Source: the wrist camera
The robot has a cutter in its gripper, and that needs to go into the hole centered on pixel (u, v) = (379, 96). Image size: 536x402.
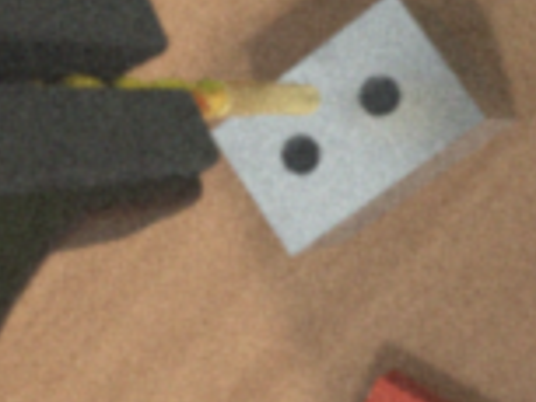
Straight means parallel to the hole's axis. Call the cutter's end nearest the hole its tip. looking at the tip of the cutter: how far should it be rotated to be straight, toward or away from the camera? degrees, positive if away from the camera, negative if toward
-1.6°

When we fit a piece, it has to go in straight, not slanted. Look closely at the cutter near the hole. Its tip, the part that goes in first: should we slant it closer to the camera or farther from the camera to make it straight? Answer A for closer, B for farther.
A

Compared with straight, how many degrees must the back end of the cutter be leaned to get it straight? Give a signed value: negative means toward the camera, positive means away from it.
+1.6°

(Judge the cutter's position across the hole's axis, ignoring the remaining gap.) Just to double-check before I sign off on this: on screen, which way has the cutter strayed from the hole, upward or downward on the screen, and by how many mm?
Downward, 1.0 mm

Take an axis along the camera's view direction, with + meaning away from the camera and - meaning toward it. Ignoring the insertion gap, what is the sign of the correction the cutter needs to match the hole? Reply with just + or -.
-

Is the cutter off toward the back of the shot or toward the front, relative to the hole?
Toward the back
